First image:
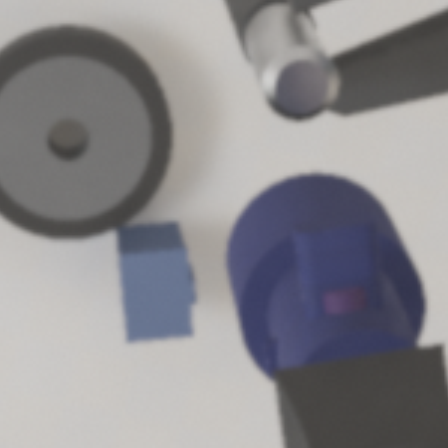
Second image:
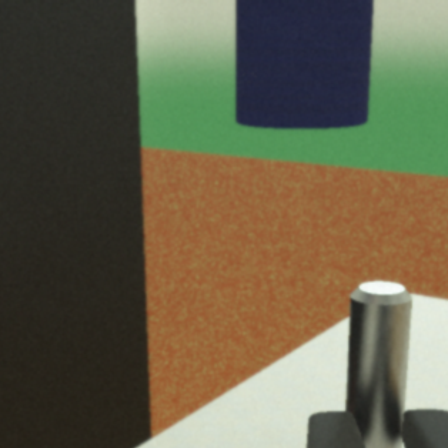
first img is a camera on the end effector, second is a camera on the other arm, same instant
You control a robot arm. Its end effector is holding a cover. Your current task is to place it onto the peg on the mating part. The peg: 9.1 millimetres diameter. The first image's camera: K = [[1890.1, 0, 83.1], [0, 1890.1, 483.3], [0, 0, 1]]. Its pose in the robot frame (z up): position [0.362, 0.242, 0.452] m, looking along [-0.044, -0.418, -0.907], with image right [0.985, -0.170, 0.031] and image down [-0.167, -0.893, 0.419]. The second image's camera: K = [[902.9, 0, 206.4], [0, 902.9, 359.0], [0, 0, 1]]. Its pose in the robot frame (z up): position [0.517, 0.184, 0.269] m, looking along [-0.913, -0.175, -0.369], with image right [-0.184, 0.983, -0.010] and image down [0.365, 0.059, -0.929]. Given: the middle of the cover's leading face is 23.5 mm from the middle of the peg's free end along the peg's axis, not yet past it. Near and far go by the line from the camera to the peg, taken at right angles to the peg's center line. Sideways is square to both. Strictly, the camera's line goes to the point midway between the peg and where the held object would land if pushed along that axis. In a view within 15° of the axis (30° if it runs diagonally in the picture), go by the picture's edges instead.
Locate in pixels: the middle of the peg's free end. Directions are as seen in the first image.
(301, 86)

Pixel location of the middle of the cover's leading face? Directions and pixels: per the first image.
(311, 255)

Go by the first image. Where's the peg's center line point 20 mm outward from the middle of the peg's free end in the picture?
(321, 130)

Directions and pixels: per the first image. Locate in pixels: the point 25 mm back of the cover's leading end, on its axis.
(340, 336)

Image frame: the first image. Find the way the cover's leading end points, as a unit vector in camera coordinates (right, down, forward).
[-0.01, -0.43, 0.90]

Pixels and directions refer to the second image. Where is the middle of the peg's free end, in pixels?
(381, 287)

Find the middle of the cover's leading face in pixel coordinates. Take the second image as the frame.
(301, 122)

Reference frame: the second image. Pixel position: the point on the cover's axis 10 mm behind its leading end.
(302, 49)

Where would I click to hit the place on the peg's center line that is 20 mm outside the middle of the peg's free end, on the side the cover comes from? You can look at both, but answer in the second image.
(389, 150)

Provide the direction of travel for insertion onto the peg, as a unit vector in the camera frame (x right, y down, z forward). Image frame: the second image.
[0.01, 0.94, 0.34]

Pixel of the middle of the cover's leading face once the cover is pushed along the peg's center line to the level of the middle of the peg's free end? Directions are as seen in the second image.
(297, 279)

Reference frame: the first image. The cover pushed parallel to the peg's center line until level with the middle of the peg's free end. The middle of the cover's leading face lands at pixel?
(289, 193)

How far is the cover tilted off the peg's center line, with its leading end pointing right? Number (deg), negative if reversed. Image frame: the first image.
0

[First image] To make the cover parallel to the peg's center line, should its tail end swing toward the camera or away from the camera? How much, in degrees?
0°

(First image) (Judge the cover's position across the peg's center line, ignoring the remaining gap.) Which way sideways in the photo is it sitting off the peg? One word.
left

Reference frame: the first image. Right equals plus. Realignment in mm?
6.0 mm

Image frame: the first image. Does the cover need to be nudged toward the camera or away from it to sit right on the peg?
Toward it

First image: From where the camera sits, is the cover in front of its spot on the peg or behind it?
behind
